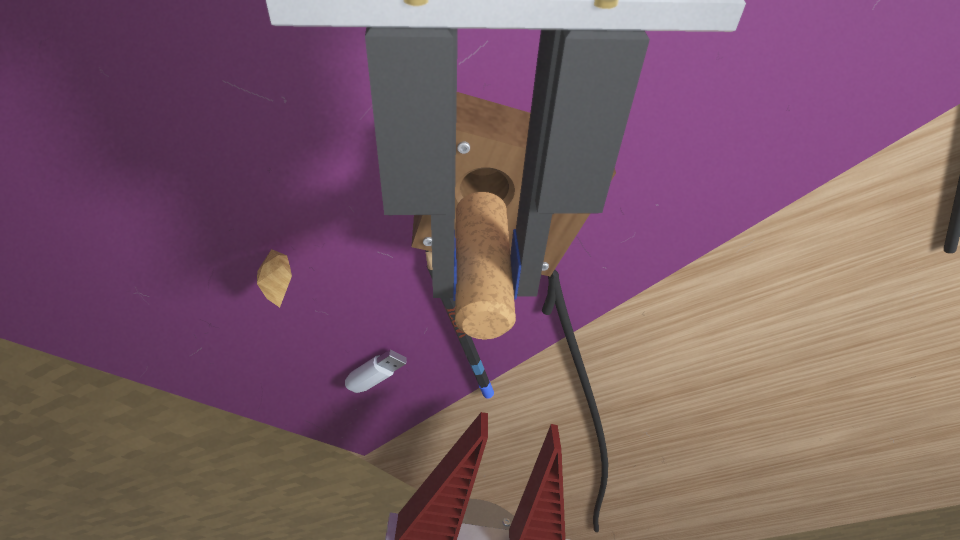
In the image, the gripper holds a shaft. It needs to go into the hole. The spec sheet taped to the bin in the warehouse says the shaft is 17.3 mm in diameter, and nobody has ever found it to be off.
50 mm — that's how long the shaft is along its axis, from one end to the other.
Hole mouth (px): x=484, y=191
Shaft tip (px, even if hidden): x=481, y=207
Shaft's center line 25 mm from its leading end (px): x=483, y=260
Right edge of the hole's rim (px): x=509, y=190
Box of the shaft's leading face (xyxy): [461, 192, 500, 221]
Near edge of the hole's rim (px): x=483, y=172
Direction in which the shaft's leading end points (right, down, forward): [-0.02, -0.74, 0.67]
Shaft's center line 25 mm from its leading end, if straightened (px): x=483, y=260

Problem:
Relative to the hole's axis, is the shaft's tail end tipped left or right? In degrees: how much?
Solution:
0°

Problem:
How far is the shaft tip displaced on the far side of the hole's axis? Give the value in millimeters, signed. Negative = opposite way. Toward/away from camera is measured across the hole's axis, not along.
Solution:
-3
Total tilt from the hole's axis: 0°
